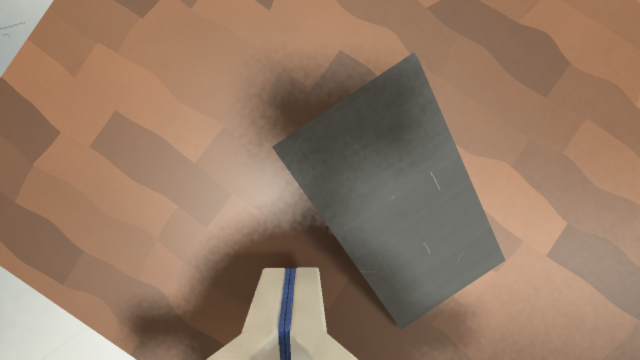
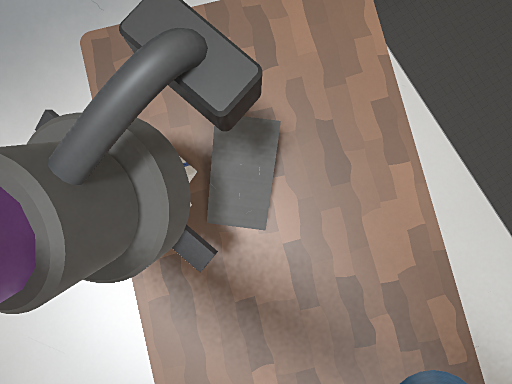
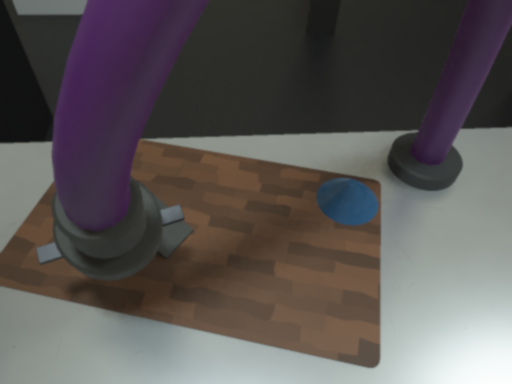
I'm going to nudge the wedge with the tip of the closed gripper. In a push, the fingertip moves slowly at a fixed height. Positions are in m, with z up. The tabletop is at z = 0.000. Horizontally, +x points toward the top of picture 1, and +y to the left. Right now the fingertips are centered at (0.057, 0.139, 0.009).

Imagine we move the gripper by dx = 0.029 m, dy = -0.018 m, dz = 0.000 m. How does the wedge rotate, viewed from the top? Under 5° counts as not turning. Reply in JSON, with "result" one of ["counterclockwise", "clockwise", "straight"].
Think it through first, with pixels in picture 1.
The push goes from (291, 283) to (343, 198).
In picture 1, it goes mostly up.
The center of mass is at (383, 183).
The push's line passes left of the center of mass.
Pushing up, left of the center of mass, turns it clockwise.
Answer: {"result": "clockwise"}
